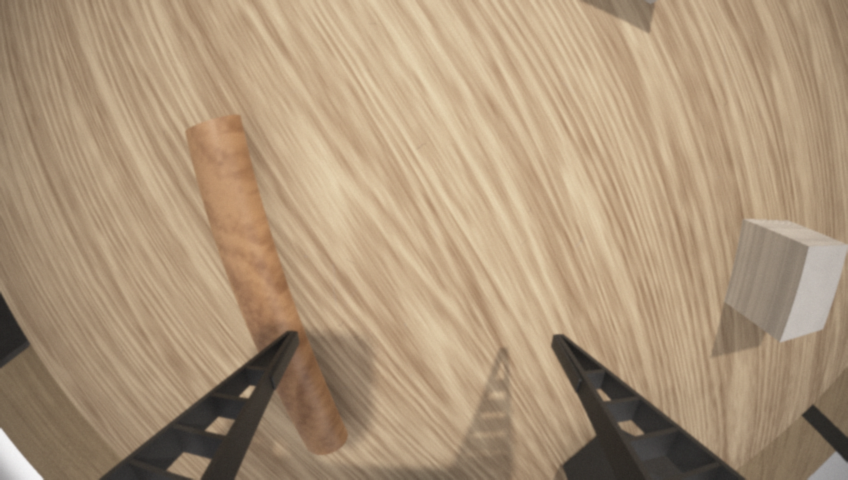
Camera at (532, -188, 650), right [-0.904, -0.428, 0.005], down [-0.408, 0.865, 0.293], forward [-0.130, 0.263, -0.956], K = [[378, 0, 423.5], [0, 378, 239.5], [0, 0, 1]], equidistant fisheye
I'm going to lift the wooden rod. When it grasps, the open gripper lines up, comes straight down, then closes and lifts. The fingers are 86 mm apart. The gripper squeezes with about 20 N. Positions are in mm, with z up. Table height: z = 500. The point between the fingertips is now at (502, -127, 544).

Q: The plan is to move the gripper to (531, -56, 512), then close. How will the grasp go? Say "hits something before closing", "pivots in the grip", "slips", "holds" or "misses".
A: holds
